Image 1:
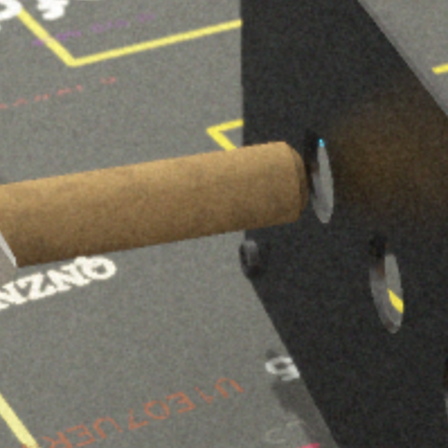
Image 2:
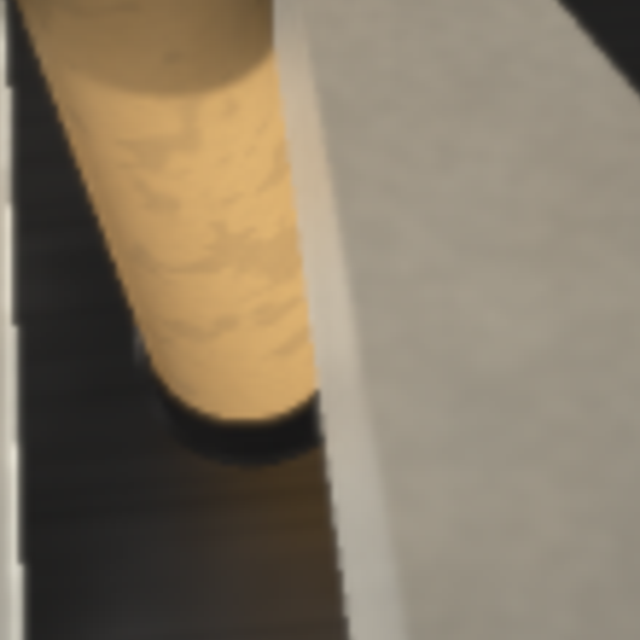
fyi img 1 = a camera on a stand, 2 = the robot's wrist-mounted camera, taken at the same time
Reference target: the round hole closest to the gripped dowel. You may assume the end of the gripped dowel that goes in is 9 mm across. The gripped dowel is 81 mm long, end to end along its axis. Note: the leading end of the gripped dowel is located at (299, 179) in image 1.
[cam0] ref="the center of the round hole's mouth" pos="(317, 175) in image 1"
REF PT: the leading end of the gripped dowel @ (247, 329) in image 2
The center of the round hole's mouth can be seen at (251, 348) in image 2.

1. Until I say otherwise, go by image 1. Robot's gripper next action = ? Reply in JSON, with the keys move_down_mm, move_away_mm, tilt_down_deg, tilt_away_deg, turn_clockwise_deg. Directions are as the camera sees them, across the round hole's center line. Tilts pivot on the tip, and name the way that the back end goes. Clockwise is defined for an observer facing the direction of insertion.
{"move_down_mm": -0.1, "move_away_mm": -0.1, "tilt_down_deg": 0, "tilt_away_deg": 0, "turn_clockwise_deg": 0}
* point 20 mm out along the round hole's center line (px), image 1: (140, 204)
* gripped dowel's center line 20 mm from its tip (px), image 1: (121, 208)
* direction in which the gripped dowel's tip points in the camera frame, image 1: [0.94, -0.16, 0.29]
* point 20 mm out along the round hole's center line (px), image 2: (199, 178)
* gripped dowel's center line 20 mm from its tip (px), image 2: (195, 151)
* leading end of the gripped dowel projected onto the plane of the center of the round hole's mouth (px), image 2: (252, 345)
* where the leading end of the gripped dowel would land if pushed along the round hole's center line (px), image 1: (317, 176)
